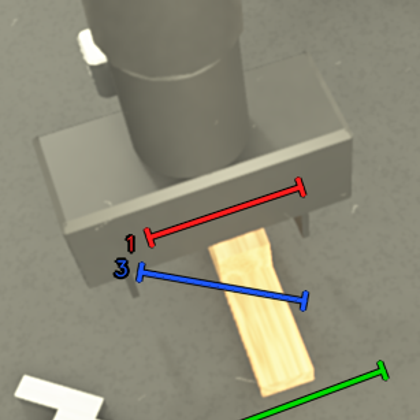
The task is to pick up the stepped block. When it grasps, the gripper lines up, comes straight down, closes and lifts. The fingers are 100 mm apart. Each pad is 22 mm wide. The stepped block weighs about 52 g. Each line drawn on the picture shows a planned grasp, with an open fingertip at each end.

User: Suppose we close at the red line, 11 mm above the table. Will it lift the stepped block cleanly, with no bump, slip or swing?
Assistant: Yes.
